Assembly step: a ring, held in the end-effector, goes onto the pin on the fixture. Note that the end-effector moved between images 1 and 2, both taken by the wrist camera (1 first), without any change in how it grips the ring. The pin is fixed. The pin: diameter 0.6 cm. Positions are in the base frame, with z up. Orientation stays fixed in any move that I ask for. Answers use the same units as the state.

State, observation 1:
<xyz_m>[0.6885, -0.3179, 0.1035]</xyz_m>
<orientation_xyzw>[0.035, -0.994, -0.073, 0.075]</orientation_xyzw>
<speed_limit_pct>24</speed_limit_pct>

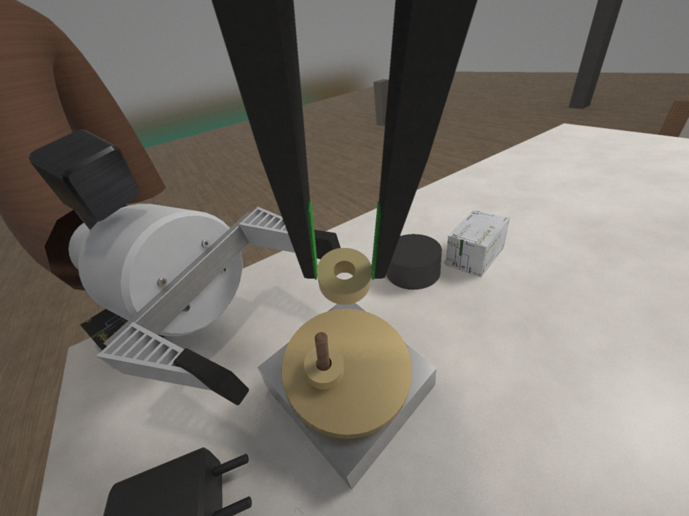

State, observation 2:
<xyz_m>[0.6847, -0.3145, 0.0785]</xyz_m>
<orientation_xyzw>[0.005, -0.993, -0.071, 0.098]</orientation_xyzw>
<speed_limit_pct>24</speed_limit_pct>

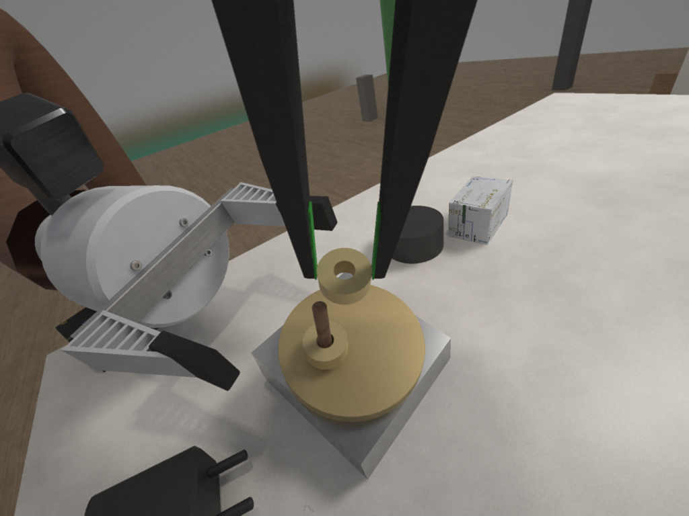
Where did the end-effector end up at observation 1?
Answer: [0.6885, -0.3179, 0.1035]
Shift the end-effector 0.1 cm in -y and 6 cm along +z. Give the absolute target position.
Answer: [0.6847, -0.3155, 0.1385]
